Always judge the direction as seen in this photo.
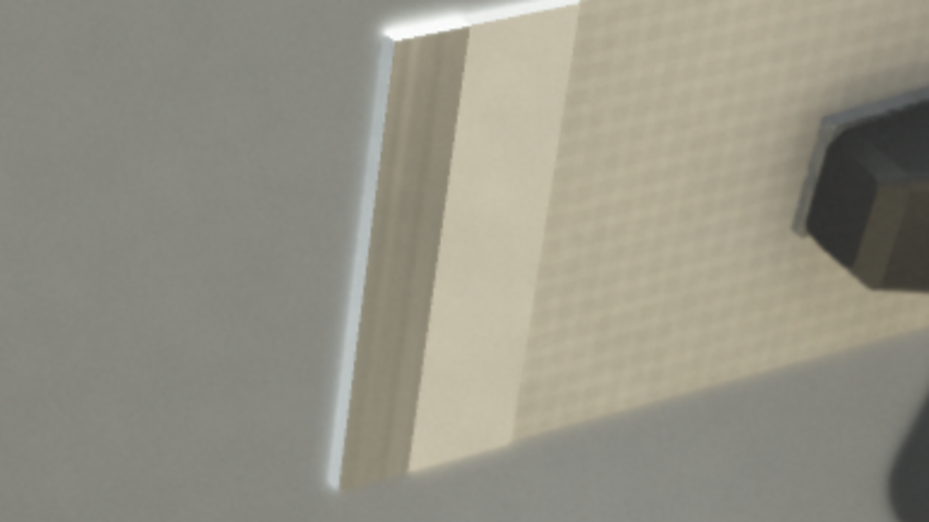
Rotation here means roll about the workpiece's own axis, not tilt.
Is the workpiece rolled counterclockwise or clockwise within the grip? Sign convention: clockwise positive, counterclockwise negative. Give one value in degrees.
-7
